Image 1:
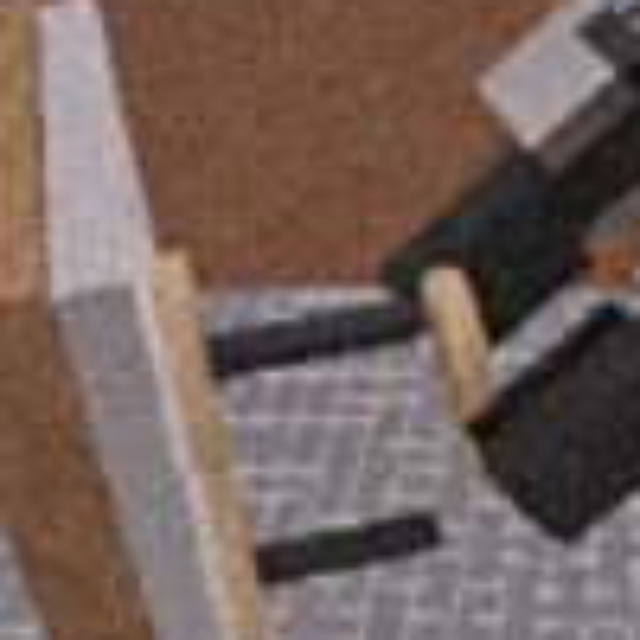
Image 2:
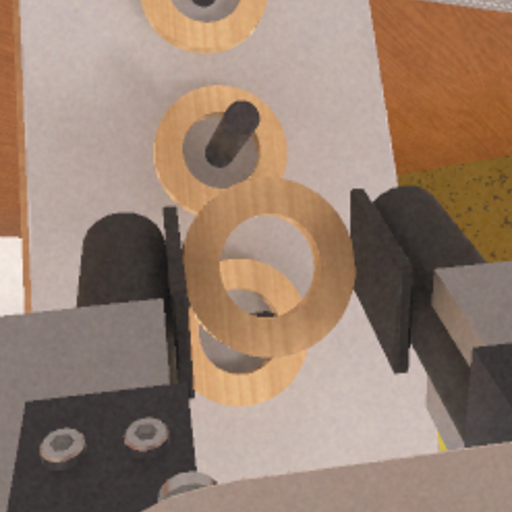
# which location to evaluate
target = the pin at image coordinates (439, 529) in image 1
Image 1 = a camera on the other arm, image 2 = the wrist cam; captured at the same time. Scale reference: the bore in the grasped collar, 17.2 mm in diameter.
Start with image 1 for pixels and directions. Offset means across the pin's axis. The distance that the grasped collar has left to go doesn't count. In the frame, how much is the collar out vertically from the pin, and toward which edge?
21.0 mm, toward the top edge
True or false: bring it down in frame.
True
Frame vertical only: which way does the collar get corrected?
Toward the bottom
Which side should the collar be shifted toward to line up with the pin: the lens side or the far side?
the far side
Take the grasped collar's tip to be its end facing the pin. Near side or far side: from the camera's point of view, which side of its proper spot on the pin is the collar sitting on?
Near side
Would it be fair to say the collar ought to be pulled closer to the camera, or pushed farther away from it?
pushed
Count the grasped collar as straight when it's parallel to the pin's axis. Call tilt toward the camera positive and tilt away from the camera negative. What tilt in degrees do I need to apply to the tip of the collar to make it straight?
+3°
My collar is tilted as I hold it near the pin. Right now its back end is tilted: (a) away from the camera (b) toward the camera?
b
